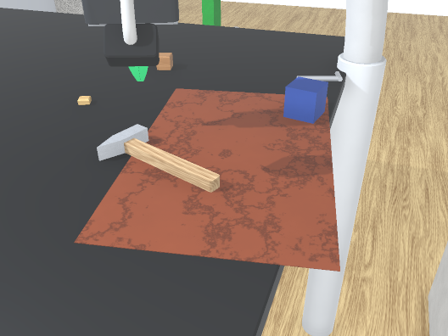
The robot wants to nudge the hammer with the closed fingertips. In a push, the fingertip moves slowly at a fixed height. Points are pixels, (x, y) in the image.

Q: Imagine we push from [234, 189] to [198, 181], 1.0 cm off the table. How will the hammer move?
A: It slides along with almost no turn.
